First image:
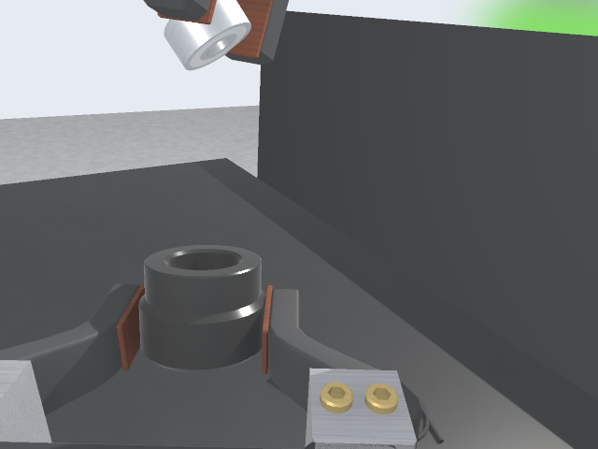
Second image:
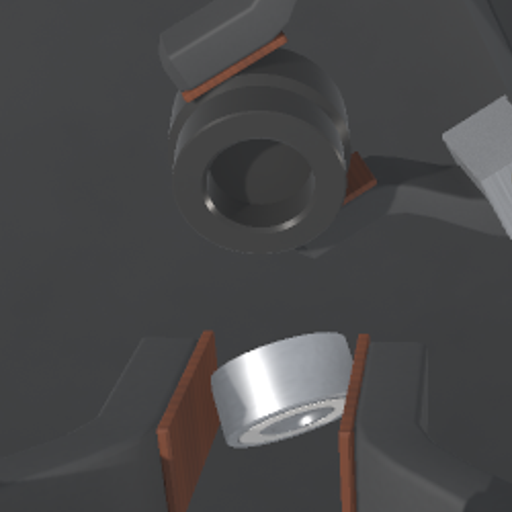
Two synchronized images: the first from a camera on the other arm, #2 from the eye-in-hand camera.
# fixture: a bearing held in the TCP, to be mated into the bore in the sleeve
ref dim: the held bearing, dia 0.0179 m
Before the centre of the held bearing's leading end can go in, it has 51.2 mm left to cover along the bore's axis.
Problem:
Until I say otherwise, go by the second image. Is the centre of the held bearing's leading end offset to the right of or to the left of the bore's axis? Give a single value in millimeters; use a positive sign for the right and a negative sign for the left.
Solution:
2

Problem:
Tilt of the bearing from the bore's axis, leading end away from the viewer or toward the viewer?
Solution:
toward

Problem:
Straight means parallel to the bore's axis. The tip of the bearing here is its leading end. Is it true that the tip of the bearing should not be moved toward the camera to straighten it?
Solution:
Yes

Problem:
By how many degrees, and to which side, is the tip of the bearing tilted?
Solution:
15° to the left

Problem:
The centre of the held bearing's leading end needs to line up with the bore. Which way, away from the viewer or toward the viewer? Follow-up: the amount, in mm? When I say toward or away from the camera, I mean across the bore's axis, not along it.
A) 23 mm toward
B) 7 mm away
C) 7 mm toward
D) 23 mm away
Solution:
B

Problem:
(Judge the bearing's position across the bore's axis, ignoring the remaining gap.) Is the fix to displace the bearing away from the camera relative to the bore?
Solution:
Yes
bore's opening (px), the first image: (204, 258)
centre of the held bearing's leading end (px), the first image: (218, 47)
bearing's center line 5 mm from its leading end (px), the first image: (205, 27)
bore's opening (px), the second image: (261, 187)
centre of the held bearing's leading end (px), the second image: (278, 360)
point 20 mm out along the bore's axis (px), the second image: (261, 256)
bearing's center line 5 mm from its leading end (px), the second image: (289, 397)
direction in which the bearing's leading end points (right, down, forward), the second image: [-0.35, -0.88, 0.33]
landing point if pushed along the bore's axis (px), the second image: (274, 154)
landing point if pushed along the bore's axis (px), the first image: (218, 265)
